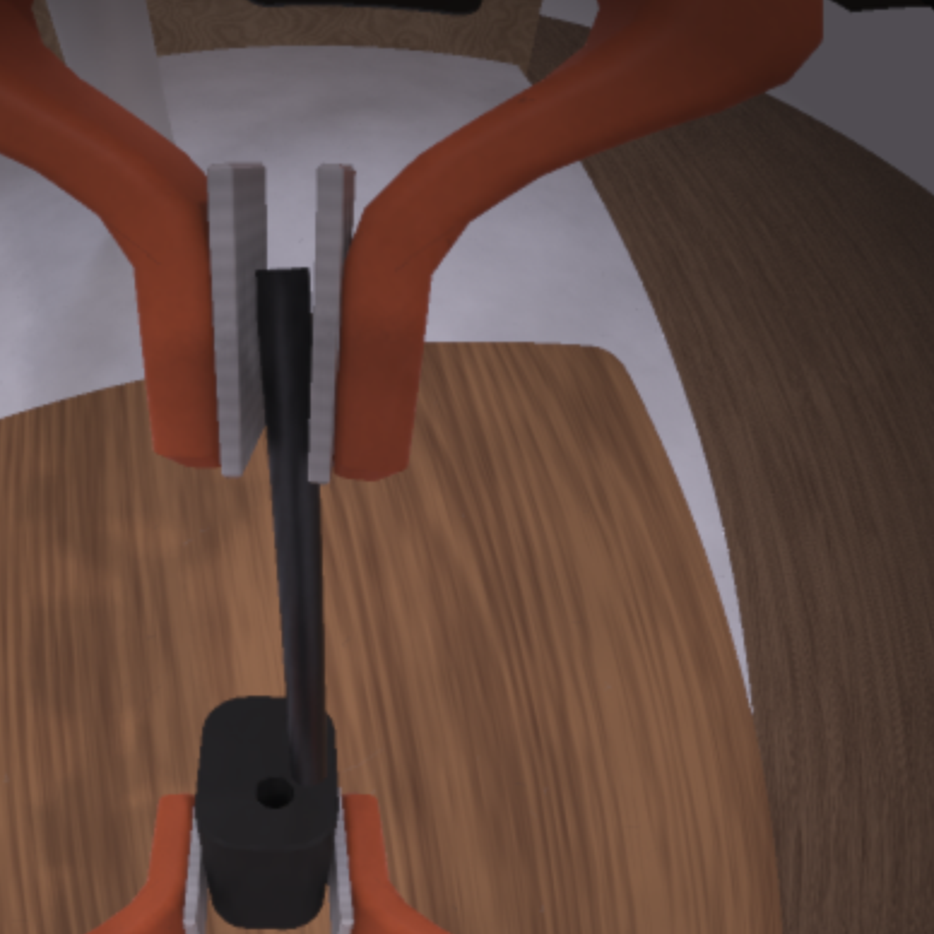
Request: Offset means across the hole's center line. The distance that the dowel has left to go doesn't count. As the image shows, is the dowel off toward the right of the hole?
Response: Yes
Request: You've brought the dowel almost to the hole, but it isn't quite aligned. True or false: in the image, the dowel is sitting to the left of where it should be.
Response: False
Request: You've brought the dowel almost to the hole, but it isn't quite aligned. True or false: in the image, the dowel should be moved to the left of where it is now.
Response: True
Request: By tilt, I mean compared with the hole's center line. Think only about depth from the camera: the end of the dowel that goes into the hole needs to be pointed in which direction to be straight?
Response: Away from the camera
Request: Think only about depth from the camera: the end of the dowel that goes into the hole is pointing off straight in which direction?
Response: Toward the camera
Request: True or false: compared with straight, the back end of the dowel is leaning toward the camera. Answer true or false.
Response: false
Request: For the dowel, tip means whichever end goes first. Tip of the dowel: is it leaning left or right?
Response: Right.
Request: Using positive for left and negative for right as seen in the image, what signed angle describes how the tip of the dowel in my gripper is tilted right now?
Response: -4°
